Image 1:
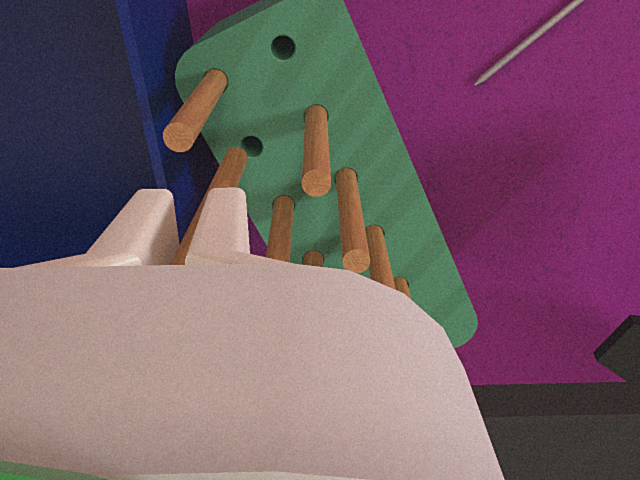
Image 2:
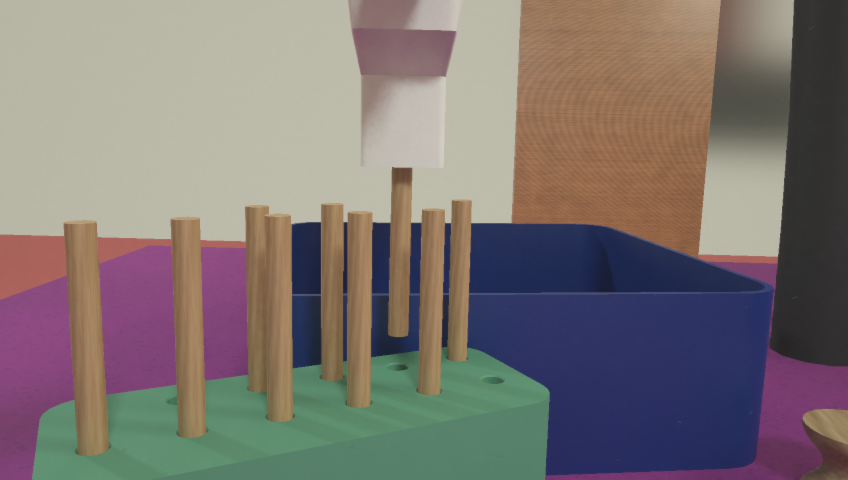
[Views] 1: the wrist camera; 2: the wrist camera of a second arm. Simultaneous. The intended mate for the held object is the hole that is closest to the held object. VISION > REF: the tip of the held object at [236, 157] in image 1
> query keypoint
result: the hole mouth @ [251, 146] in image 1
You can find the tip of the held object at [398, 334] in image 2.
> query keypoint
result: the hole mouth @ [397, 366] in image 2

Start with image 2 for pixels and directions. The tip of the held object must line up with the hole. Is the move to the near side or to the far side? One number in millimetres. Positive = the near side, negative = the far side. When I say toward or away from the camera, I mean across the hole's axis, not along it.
3.0
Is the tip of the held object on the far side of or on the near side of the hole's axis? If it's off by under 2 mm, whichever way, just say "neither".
Far side
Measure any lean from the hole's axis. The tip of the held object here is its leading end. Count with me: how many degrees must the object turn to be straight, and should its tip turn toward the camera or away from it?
2 degrees, away from the camera.
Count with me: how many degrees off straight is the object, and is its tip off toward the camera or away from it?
2 degrees, toward the camera.
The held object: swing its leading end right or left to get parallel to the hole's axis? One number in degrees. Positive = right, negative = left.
0
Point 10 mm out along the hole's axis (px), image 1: [247, 159]
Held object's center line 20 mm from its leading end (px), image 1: [223, 186]
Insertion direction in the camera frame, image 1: [-0.01, -0.46, 0.89]
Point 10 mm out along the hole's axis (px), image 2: [398, 332]
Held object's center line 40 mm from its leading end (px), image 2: [401, 193]
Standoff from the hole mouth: 8.5 mm
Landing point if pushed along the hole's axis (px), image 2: [397, 363]
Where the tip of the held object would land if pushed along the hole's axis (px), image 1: [240, 146]
